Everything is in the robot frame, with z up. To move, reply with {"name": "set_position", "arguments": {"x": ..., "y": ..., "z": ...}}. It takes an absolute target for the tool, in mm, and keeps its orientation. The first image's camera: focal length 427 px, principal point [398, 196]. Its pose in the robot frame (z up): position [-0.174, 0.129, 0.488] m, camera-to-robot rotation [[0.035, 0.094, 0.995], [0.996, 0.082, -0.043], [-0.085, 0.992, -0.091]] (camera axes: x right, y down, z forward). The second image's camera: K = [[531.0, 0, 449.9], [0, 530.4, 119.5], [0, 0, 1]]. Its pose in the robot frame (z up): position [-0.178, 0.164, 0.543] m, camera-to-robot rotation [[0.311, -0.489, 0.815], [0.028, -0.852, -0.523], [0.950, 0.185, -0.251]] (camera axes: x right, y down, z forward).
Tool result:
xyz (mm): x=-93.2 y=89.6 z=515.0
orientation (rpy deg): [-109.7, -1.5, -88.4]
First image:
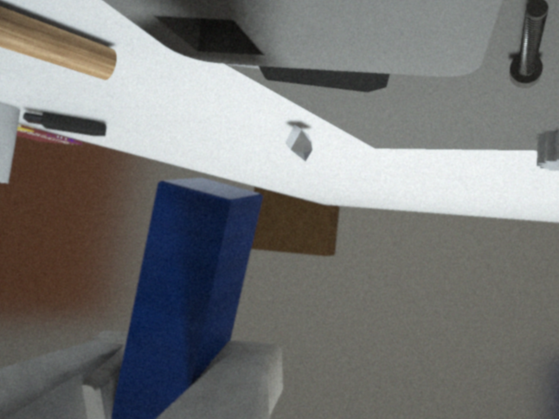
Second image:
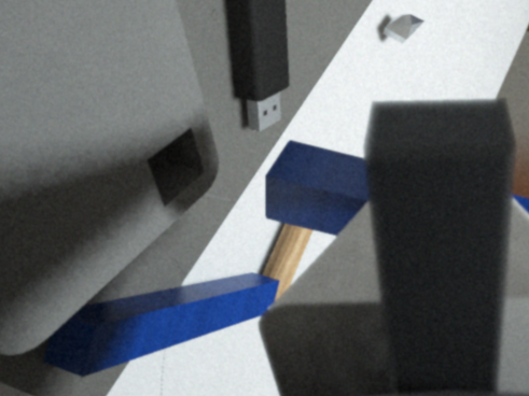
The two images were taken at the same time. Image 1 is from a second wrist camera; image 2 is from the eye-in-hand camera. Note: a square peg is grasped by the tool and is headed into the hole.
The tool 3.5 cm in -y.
{"name": "set_position", "arguments": {"x": -93.2, "y": 54.6, "z": 515.0}}
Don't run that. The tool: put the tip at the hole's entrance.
{"name": "set_position", "arguments": {"x": -93.4, "y": 86.2, "z": 489.4}}
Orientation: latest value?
[-109.7, -1.5, -88.4]
